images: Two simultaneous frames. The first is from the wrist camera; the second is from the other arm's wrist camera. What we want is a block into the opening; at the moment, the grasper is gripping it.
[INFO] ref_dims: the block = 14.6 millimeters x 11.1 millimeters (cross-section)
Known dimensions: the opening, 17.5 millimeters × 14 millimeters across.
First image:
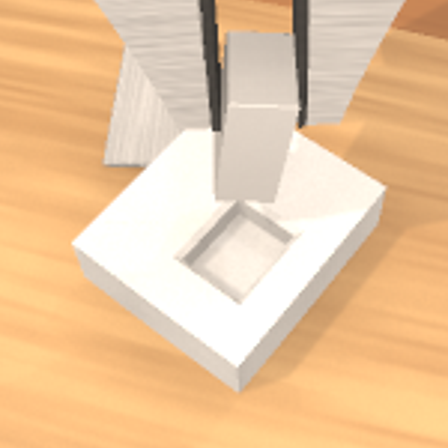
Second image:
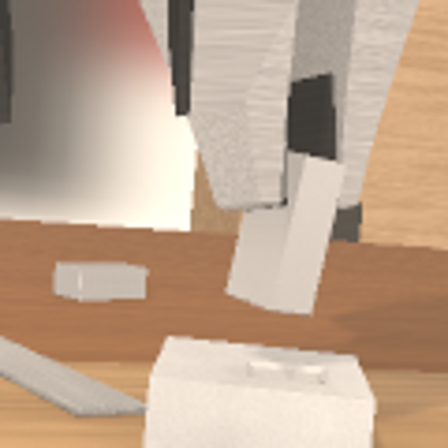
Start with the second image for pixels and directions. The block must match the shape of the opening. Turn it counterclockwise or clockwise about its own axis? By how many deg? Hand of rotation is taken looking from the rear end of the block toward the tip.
40° clockwise
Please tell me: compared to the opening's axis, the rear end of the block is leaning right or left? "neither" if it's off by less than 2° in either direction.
Right
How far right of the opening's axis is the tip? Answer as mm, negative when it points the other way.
-5.4
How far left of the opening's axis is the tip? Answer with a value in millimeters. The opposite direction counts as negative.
5.4
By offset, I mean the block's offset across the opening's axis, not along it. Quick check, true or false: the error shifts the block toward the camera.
False
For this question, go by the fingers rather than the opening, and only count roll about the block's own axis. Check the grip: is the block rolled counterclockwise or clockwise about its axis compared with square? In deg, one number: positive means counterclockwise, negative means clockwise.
0
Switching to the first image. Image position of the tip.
(243, 168)
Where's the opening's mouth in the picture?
(238, 244)
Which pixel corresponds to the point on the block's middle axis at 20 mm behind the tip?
(254, 108)
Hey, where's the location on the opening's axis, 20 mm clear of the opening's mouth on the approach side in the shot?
(236, 188)
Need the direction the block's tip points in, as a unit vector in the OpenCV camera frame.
[-0.12, 0.45, 0.88]
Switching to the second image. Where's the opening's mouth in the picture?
(287, 371)
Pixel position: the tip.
(267, 304)
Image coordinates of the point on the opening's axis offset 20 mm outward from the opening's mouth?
(297, 272)
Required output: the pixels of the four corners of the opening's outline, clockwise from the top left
(252, 360), (320, 367), (325, 384), (252, 376)
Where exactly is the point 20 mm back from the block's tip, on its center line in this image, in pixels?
(289, 210)
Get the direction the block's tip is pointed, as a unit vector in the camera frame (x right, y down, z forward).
[-0.21, 0.97, 0.10]
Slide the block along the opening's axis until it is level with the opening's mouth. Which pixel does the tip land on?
(261, 361)
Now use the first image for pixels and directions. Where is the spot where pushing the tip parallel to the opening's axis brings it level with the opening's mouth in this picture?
(244, 201)
